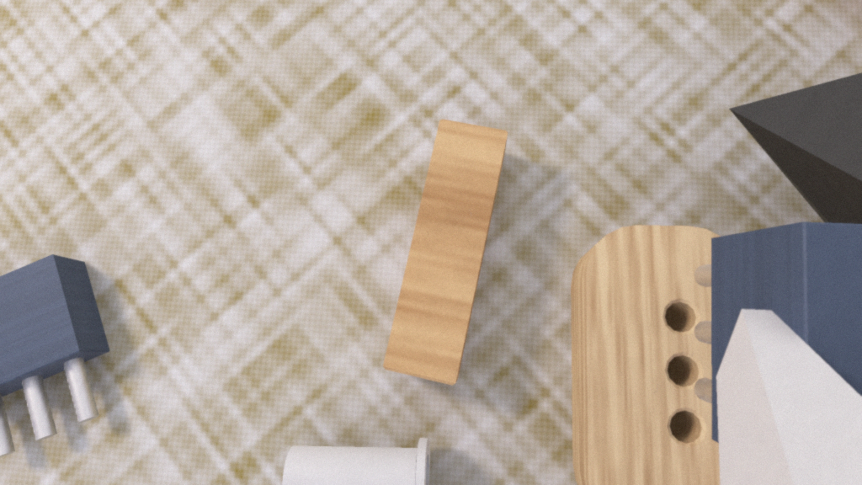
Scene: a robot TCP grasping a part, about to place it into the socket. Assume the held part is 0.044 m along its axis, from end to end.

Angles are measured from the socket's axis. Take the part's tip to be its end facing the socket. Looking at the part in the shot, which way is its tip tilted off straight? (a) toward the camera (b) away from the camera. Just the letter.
a
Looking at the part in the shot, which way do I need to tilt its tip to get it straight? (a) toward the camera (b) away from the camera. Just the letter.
b
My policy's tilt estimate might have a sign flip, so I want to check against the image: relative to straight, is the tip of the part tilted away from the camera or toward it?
The tip is tilted toward the camera.
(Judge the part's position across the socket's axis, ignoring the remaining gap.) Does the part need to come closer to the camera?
Yes.
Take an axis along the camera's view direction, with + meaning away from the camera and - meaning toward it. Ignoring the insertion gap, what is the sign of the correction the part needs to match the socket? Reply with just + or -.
-
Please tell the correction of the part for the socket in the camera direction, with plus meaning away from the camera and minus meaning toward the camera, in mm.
-2.6 mm
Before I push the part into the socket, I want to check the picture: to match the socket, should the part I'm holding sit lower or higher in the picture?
lower
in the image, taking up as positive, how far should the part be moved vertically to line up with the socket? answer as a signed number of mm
-8.4 mm
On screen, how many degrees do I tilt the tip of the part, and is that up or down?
6°, down
